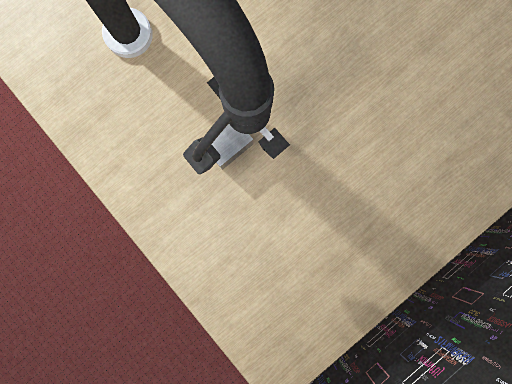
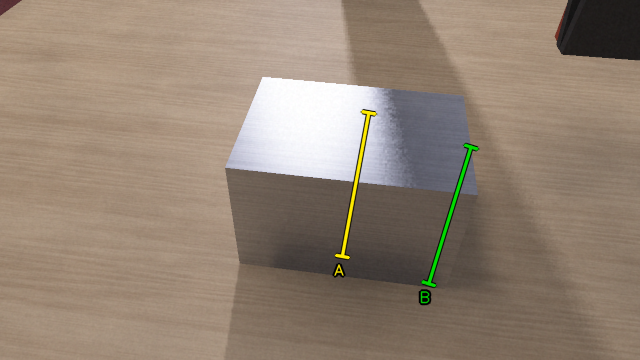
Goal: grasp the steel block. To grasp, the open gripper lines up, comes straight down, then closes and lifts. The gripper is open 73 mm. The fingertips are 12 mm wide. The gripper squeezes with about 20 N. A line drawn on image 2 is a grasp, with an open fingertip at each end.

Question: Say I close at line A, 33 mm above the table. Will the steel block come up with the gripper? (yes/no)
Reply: yes
